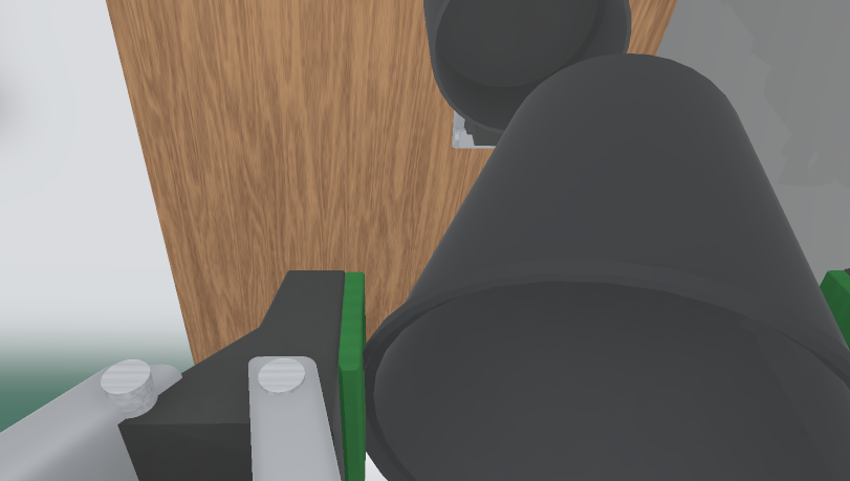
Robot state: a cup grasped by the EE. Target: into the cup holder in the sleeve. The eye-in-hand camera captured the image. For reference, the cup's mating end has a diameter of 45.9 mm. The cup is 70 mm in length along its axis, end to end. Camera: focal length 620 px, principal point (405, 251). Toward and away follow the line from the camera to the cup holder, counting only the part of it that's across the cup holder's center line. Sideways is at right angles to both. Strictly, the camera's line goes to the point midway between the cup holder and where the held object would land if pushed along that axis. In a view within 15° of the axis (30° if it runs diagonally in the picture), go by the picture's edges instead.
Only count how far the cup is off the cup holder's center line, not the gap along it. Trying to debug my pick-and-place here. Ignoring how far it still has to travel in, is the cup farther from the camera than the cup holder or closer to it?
Farther
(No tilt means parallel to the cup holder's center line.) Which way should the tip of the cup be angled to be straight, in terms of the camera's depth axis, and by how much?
Toward the camera, 10°
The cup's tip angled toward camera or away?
away
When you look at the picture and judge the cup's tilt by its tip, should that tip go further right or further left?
The tip should go further left.
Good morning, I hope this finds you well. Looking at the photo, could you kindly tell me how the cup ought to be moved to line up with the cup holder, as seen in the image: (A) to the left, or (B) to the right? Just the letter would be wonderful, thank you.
A
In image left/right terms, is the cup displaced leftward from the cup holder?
No
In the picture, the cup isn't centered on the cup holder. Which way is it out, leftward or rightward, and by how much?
Rightward, 6 mm
